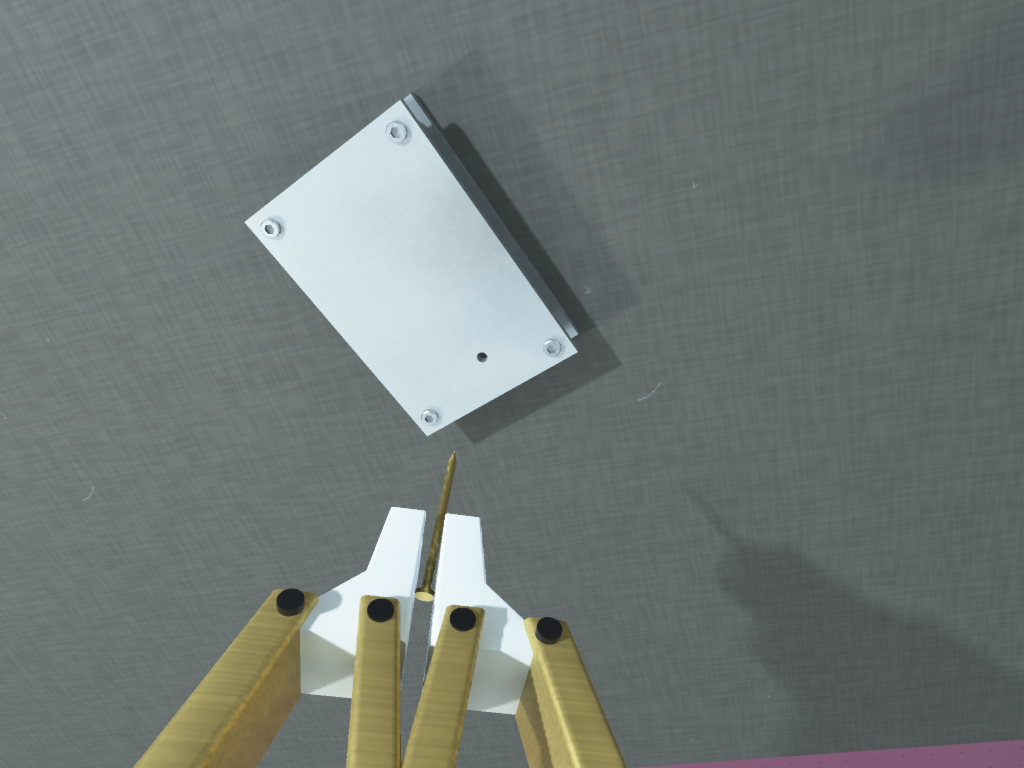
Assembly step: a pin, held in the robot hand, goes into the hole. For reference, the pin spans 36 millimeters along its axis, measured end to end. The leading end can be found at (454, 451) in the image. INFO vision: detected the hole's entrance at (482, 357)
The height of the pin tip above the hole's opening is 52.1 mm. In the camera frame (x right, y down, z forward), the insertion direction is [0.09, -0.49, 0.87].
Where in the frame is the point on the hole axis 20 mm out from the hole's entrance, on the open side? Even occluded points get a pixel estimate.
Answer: (472, 390)
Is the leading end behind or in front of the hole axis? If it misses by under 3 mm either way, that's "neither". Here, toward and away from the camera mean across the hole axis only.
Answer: neither
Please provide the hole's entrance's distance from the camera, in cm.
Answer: 21.1 cm
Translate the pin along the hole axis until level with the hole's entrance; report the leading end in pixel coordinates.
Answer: (483, 352)
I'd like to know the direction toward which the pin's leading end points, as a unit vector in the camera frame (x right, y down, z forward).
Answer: [0.12, -0.75, 0.65]
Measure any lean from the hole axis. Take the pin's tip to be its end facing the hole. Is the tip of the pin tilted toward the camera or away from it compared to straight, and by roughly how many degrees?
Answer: Toward the camera, 19.5°
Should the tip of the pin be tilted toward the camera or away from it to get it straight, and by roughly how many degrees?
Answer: Away from the camera, 19.5°
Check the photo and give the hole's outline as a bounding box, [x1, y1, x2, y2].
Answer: [476, 352, 487, 362]
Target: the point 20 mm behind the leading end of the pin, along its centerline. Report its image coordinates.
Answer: (438, 527)
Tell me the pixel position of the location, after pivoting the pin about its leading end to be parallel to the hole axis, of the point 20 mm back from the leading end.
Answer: (439, 506)
